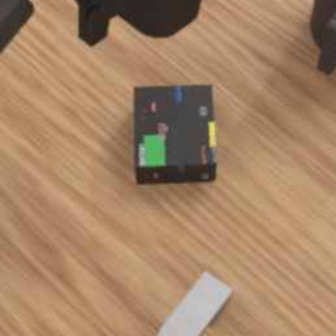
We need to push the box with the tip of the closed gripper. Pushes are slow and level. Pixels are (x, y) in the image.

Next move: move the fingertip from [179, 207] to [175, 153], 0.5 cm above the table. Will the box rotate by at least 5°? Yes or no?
No
